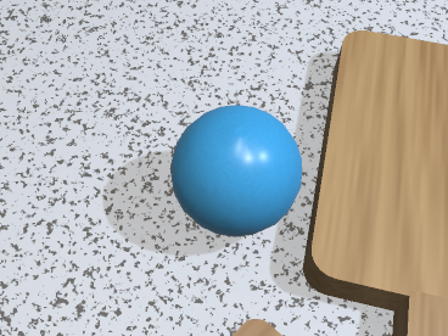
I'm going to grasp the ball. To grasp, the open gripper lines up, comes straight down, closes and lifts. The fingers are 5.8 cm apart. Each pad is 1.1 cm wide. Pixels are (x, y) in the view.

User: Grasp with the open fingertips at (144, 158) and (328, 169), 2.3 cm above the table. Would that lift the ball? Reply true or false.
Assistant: true
